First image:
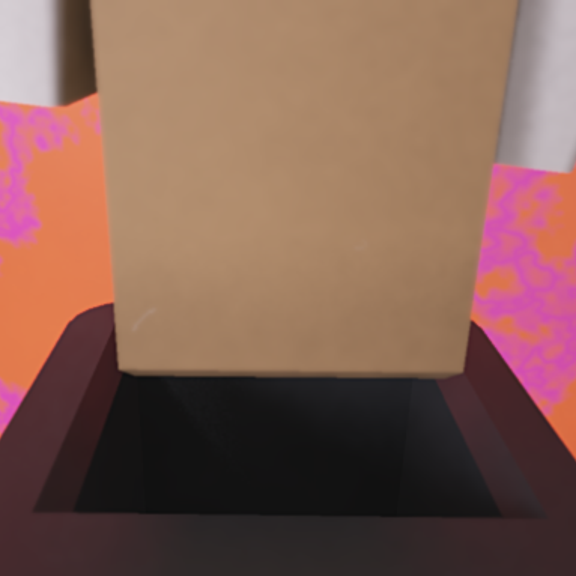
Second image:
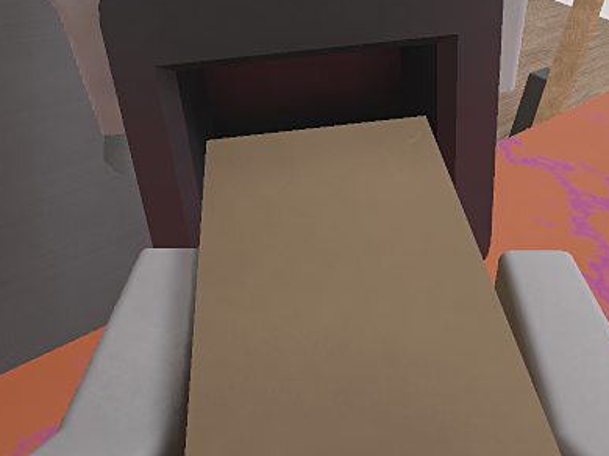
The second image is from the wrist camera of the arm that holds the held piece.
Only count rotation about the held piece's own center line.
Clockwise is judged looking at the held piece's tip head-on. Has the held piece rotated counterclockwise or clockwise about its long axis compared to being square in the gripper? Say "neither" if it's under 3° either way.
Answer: Clockwise
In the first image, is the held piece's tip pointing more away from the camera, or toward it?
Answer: Away
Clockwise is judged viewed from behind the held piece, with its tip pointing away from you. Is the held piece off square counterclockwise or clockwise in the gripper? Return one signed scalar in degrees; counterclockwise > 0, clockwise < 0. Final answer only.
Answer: +4
